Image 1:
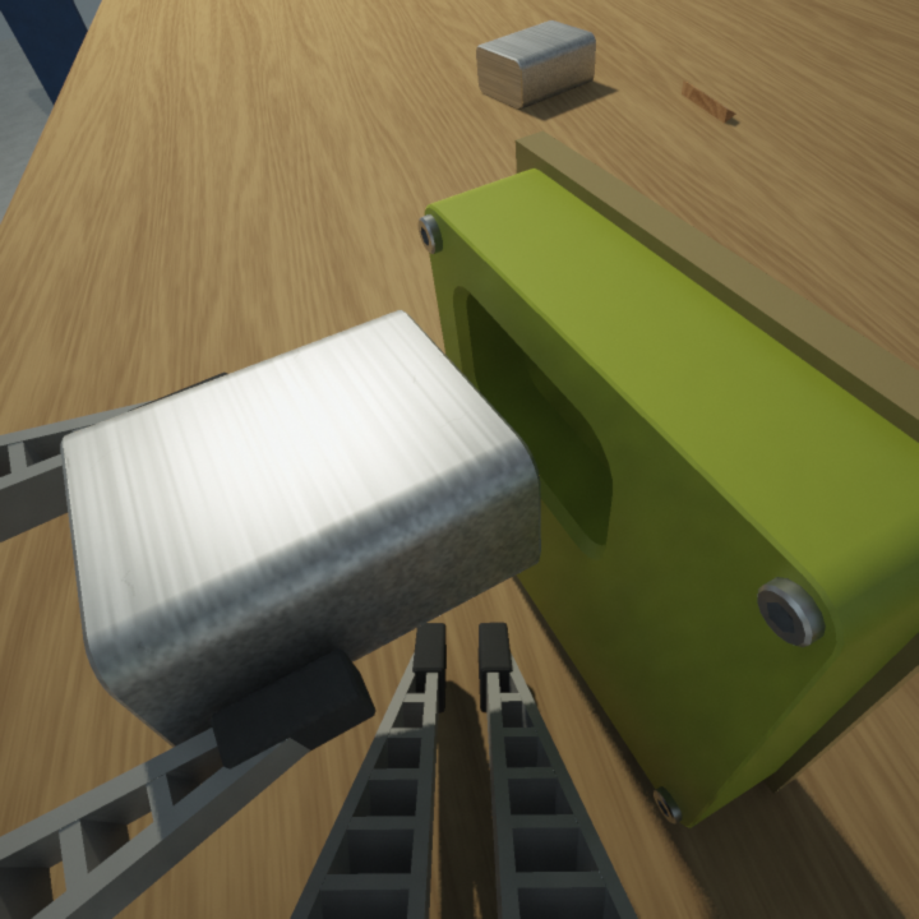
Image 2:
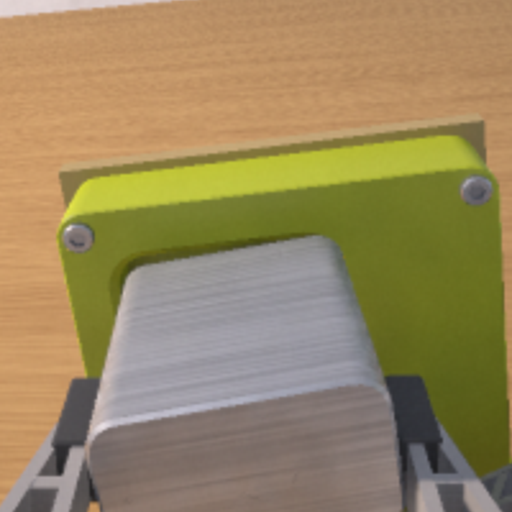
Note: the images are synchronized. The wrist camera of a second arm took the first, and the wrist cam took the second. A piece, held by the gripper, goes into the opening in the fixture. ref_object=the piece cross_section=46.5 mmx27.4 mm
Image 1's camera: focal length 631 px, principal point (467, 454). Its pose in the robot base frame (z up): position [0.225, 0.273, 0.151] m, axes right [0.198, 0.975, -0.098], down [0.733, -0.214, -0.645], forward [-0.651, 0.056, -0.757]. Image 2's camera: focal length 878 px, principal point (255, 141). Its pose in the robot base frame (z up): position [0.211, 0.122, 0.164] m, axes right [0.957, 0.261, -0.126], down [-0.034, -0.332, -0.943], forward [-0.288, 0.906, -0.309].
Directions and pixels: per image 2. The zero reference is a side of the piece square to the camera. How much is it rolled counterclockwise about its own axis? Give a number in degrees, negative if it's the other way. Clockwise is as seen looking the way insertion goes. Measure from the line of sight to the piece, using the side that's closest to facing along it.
+7.7
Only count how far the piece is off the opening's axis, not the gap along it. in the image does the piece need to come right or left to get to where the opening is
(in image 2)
left
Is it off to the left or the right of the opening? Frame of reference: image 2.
right
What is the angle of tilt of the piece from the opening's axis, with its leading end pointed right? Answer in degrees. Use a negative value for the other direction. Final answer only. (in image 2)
-1.8
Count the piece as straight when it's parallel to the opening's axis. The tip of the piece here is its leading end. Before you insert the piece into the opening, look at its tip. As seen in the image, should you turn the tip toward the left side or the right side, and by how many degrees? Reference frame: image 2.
The right side, 1.8 degrees
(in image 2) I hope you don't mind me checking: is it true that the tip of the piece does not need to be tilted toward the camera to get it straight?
No
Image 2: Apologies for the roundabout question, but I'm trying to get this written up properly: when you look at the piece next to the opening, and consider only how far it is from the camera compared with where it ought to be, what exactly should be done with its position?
Move it farther from the camera
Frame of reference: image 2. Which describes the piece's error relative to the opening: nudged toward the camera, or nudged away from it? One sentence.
It's nudged toward the camera.
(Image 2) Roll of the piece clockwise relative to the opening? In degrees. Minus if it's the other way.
-2.5
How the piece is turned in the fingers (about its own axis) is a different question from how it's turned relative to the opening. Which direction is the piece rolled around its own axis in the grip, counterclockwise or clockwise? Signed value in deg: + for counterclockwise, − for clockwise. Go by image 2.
+9.8
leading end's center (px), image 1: (466, 429)
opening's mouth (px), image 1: (522, 419)
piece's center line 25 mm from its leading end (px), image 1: (328, 492)
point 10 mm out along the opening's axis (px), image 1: (474, 440)
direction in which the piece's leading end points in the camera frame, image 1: [0.87, -0.40, 0.28]
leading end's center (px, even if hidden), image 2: (240, 308)
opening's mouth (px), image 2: (232, 310)
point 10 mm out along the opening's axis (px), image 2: (231, 333)
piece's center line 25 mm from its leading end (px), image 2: (243, 368)
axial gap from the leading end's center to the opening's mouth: 12.4 mm
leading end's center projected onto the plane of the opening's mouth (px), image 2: (241, 281)
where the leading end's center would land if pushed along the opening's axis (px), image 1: (530, 401)
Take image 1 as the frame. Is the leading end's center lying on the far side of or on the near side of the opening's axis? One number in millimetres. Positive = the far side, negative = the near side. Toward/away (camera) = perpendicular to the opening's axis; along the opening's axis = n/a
-7.5
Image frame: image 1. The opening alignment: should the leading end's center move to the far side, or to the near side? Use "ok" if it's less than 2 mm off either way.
far side
